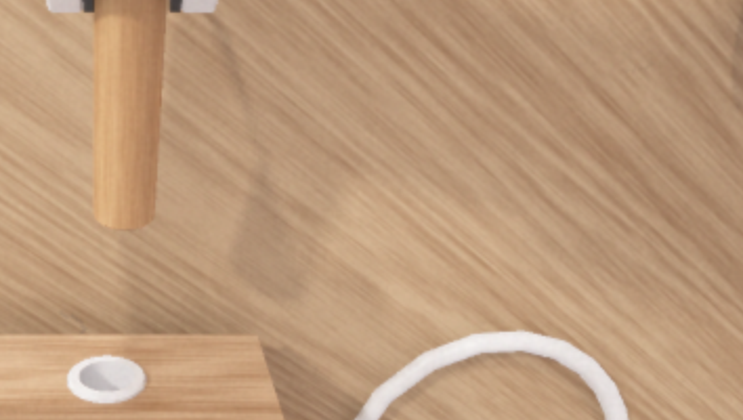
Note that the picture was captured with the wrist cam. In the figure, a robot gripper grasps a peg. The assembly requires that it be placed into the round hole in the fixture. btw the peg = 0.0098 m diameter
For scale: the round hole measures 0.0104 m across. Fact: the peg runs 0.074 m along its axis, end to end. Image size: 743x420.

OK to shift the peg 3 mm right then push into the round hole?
Not yet. That move goes the wrong way. Tilt the peg's back end 7 deg away from the camera, pivoting on its tip. Move the peg 3 mm left. Then push it straight in.

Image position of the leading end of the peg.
(124, 216)

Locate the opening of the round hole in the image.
(106, 375)

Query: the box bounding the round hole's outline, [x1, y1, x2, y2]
[78, 360, 134, 391]

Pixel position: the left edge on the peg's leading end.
(97, 216)

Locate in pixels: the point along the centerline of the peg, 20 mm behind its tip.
(127, 91)

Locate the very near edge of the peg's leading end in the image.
(124, 230)

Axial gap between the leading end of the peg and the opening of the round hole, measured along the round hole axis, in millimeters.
31 mm

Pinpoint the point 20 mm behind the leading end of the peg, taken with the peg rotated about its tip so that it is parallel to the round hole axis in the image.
(125, 86)

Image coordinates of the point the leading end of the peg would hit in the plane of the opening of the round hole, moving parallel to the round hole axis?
(123, 375)
